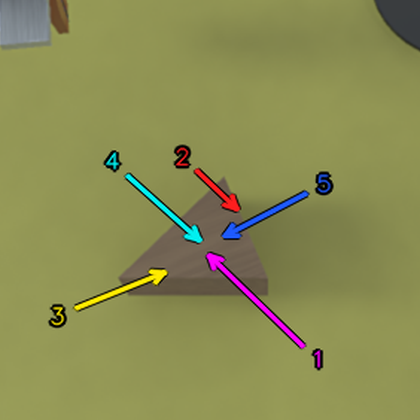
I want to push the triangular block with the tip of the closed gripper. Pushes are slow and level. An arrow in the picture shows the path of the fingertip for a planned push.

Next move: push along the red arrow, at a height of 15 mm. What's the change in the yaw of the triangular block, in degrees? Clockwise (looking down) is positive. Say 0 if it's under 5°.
29
